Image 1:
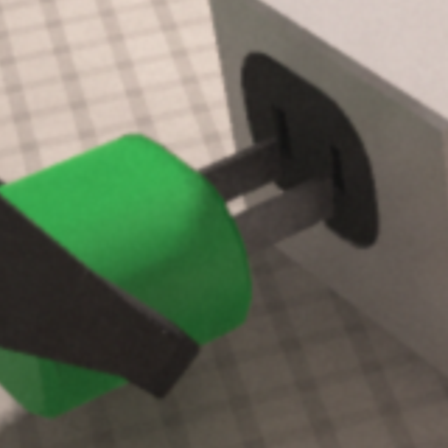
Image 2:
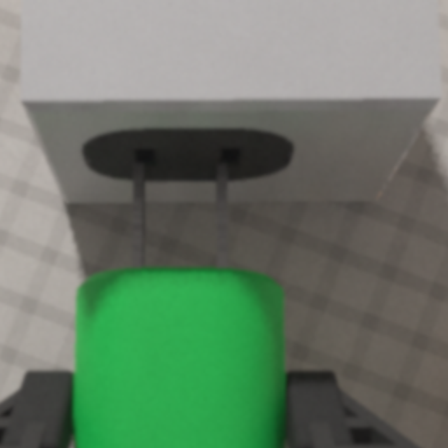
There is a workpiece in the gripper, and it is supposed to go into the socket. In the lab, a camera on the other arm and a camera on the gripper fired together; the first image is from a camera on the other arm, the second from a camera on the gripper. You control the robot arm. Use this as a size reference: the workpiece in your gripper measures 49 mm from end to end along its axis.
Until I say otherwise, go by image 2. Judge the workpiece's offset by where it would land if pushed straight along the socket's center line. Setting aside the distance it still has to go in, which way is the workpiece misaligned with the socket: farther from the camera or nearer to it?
Farther
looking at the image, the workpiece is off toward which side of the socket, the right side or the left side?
the left side
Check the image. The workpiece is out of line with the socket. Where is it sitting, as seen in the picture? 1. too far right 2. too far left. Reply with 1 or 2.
2
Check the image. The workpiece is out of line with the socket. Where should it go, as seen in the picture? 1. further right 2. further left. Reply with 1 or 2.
1
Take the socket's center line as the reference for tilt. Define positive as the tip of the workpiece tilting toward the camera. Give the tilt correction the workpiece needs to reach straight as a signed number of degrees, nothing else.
2
